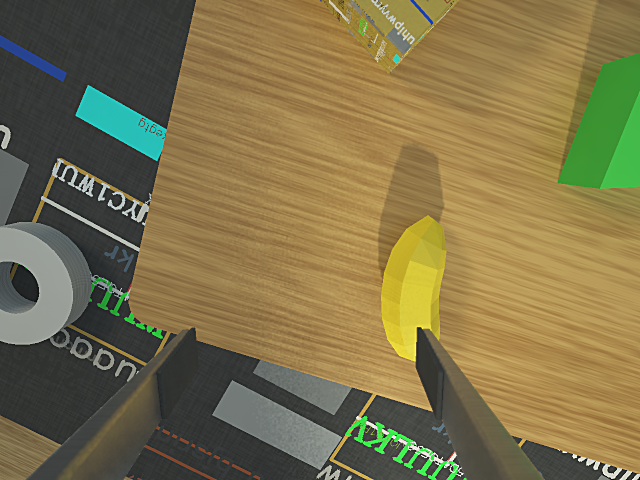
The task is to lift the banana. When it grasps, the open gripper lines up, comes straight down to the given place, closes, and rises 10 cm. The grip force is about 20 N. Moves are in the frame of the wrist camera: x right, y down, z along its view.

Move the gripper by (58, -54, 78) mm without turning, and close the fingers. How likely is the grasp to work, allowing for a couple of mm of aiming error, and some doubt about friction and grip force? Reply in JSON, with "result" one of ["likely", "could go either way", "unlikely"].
{"result": "unlikely"}

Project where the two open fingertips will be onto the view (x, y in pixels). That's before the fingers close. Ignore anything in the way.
(342, 213) and (487, 212)

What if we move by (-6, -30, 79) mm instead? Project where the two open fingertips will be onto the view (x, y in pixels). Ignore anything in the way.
(229, 256) and (372, 255)

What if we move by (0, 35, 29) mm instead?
(217, 410) and (399, 410)

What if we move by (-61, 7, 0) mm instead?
(31, 366) and (247, 366)

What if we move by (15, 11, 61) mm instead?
(261, 338) and (417, 337)
